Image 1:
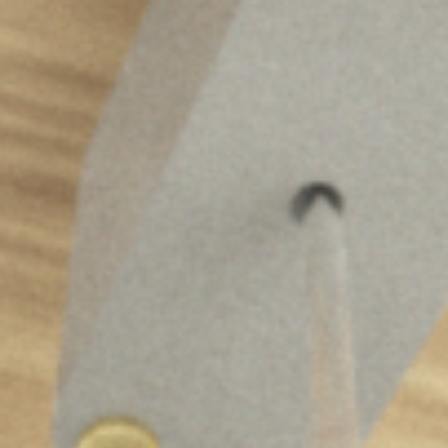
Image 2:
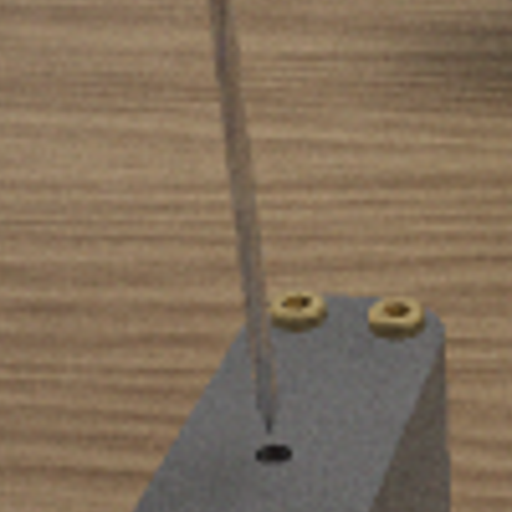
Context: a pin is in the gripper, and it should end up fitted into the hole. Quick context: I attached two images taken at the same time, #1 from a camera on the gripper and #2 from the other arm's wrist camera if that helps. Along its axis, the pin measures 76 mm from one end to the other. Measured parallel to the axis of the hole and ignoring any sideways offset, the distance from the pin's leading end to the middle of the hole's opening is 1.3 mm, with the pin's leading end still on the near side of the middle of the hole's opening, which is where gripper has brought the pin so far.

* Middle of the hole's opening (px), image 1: (317, 206)
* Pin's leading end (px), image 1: (320, 197)
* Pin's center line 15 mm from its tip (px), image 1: (328, 327)
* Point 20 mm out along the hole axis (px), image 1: (339, 378)
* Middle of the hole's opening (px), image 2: (273, 454)
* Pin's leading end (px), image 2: (271, 434)
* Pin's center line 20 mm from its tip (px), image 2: (249, 247)
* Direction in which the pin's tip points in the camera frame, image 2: [0.05, 0.85, 0.53]
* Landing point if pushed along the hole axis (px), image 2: (272, 446)
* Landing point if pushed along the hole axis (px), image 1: (318, 188)

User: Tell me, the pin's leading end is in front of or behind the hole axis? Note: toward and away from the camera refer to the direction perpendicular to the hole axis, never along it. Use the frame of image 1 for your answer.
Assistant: In front

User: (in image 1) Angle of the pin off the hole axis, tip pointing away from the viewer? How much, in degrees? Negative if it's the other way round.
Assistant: -1

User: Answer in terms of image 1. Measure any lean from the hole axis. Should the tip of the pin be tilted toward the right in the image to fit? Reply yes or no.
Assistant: no

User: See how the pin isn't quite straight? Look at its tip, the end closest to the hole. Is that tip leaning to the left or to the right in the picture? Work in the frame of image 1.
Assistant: Right
